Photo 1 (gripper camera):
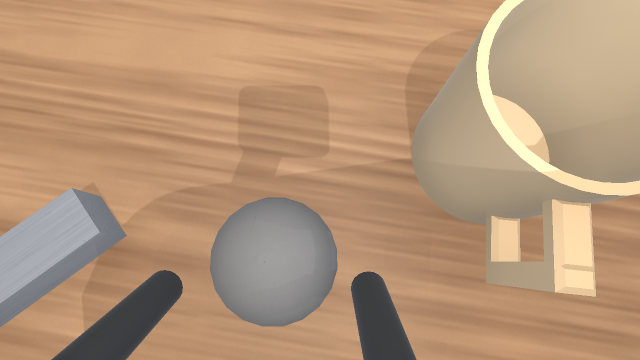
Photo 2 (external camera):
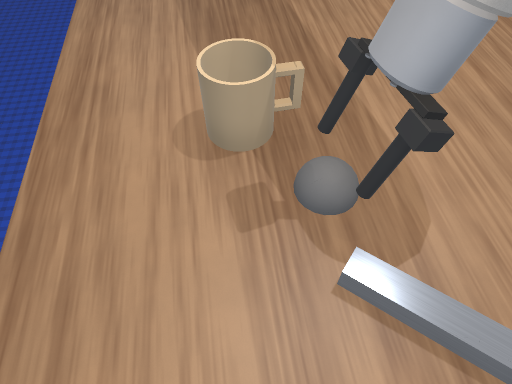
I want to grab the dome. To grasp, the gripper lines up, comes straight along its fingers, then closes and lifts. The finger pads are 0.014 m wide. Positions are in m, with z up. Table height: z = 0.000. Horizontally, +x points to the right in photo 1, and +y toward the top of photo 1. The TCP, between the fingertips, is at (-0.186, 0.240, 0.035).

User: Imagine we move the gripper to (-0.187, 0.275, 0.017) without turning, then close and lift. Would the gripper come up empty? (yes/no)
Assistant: yes

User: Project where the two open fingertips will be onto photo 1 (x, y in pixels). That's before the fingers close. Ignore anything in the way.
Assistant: (201, 202) and (343, 203)

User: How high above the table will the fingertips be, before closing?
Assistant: 0.017 m

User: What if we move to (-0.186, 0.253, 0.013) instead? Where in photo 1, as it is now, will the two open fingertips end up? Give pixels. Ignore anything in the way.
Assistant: (203, 252) and (346, 253)

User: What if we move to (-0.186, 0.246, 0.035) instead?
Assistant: (184, 268) and (350, 270)

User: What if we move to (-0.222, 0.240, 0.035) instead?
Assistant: (89, 286) and (256, 287)

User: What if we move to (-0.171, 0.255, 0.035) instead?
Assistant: (224, 244) and (387, 245)
